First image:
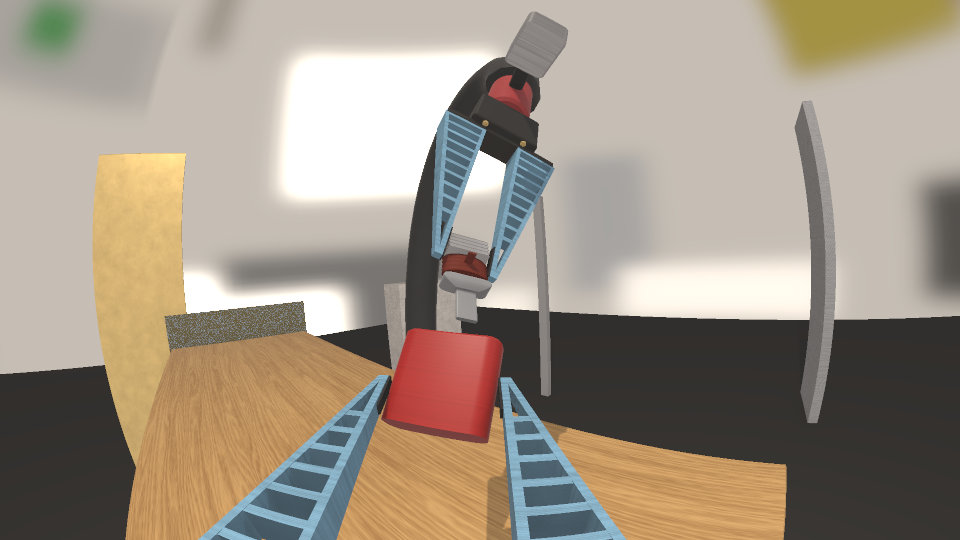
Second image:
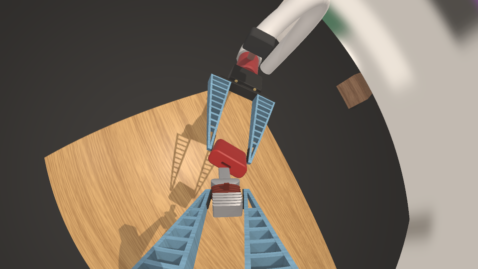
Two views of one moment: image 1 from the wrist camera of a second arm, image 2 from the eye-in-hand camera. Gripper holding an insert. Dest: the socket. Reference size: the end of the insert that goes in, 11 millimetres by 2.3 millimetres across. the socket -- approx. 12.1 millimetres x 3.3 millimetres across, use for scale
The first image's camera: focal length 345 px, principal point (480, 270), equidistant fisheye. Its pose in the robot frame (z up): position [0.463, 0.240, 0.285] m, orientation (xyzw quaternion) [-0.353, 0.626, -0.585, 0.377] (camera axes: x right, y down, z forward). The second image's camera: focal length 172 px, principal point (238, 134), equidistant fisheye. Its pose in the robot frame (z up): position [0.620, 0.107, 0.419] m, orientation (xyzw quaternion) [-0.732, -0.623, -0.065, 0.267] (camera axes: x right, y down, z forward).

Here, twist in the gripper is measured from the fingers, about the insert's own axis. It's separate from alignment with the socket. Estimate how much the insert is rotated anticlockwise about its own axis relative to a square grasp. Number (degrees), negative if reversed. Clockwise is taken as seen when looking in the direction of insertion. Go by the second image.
-7
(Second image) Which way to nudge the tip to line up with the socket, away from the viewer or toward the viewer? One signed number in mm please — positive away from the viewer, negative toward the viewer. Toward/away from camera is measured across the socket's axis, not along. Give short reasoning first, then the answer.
The second image: tip at (223, 168), socket at (225, 165)
The first image: tip at (466, 320), socket at (458, 341)
Let g be the gap along the axis, d the offset away from the second image's camera, and s the offset to the right in the second image
s ≈ -1.5 mm
In the second image it looks 3.7 mm out along the axis: 0.42 g + 0.91 d + 0.01 s = 3.7
In the first image it looks 10.8 mm out along the axis: 0.9 g - 0.43 d + 0.02 s = 10.8
Solving: g = 11.5 mm, d = -1.2 mm
Final answer: 1.2
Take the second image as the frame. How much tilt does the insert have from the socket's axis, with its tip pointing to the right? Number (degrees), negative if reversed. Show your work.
Tip at (223, 168)
50 mm back along its center line: (227, 207)
If it were straight, that would be at (217, 196)
The difference has a component of 12.1 px to the right
At about 1.3 px/mm, that's 12.1 / 1.3 = 9.3 mm
Its back end leans asin(9.3 / 50) = 11° that way, so its tip points to the left
Final answer: -11
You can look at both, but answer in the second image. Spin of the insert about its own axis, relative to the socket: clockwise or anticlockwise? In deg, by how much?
Anticlockwise, 28°
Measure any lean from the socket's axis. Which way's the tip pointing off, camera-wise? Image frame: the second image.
Toward the camera.
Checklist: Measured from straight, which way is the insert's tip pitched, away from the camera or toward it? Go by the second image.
The tip is pitched 11° toward the camera.
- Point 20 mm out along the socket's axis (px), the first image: (466, 305)
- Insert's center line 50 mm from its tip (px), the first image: (464, 251)
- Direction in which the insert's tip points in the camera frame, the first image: [0.05, 0.68, -0.73]
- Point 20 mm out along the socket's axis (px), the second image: (224, 173)
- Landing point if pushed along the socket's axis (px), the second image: (224, 163)
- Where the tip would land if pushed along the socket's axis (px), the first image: (461, 341)
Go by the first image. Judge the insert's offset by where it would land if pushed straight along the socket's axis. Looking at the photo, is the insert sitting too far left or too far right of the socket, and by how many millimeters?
Too far right, 1.5 mm
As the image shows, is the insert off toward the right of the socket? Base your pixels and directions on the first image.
Yes
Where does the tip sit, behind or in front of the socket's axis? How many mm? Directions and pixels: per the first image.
In front, 1.1 mm
